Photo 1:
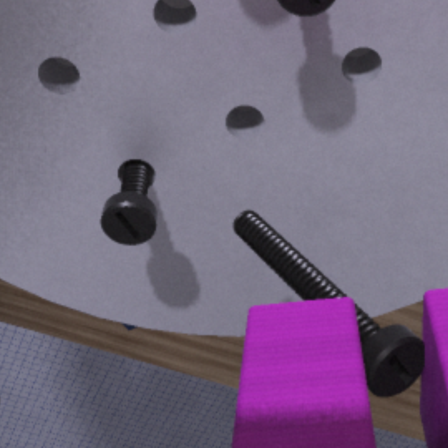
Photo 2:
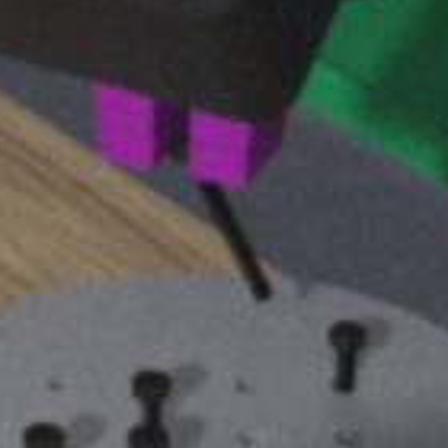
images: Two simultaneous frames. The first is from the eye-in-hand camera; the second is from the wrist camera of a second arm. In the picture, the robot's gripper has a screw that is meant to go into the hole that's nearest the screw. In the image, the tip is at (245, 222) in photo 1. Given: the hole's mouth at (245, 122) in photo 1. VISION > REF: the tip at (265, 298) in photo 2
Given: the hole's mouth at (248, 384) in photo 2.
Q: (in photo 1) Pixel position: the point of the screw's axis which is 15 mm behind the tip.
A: (324, 298)
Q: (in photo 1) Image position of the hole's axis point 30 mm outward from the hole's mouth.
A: (247, 314)
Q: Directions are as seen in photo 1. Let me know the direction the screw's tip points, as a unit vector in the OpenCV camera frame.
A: [-0.52, -0.47, 0.71]
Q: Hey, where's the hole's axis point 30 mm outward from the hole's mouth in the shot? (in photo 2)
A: (254, 195)
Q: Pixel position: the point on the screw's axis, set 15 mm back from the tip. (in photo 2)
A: (219, 207)
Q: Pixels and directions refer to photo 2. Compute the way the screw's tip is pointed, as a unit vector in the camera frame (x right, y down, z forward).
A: [0.46, 0.77, 0.44]
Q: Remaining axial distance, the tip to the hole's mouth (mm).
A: 12.2 mm
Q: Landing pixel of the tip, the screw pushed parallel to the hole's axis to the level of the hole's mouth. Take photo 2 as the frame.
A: (262, 371)
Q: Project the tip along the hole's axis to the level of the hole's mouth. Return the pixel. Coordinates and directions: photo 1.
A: (244, 155)
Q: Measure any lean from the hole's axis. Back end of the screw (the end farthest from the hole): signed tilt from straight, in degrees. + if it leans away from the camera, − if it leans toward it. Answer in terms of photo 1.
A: -7°
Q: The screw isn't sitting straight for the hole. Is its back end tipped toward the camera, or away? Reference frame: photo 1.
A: Toward
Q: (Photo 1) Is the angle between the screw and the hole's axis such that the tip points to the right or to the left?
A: Left
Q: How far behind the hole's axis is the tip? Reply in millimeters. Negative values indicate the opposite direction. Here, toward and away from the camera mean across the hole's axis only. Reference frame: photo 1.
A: 4.2
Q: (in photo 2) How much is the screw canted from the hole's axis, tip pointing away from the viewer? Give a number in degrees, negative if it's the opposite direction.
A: -7
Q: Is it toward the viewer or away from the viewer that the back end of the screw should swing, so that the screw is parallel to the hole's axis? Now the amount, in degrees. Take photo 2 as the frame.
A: 7° toward
